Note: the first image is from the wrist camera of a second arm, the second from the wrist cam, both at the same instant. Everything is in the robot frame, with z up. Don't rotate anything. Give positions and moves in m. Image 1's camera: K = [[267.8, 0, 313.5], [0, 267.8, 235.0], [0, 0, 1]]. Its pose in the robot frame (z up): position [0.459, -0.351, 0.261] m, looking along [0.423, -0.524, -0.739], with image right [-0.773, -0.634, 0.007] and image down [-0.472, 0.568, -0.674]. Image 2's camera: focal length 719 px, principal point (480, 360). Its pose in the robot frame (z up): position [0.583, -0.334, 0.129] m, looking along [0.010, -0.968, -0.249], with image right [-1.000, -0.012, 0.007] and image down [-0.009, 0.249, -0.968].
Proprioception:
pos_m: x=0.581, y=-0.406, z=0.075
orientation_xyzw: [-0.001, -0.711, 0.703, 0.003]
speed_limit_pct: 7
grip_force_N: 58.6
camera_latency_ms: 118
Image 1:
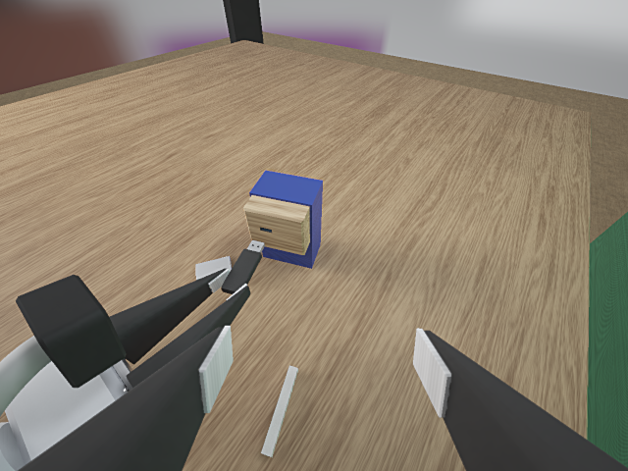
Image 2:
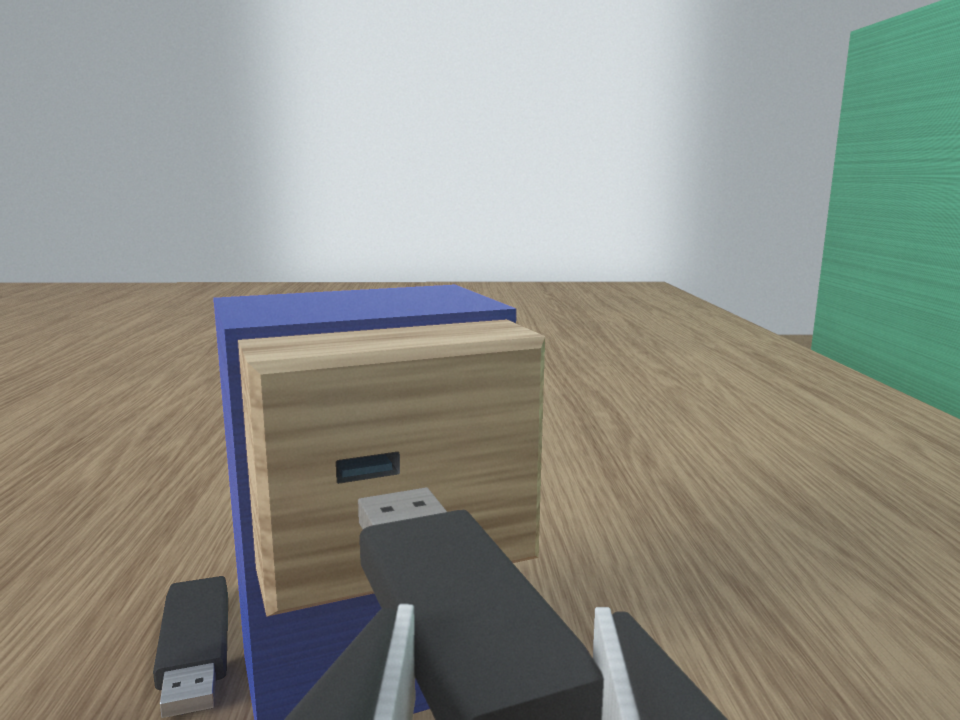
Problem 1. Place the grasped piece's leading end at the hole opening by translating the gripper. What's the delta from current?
x=0.007, y=-0.016, z=0.000
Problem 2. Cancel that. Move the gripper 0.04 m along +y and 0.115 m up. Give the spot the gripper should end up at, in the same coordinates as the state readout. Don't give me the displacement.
x=0.581, y=-0.366, z=0.190
